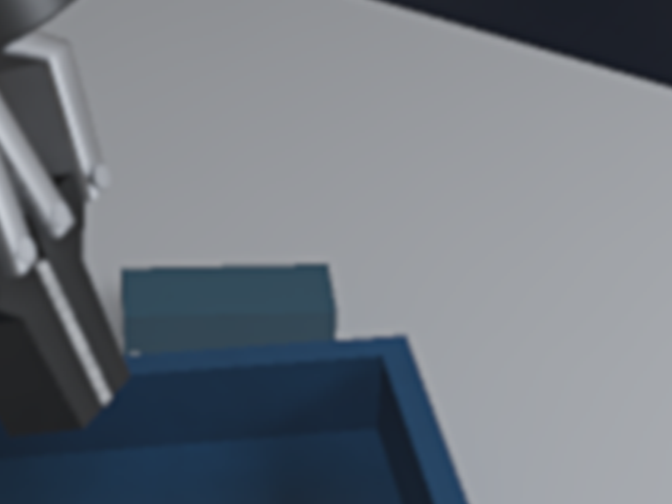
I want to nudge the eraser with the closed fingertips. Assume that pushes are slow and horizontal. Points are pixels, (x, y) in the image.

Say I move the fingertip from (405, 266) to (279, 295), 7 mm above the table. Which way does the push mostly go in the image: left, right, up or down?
left

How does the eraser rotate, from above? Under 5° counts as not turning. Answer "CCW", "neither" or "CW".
neither
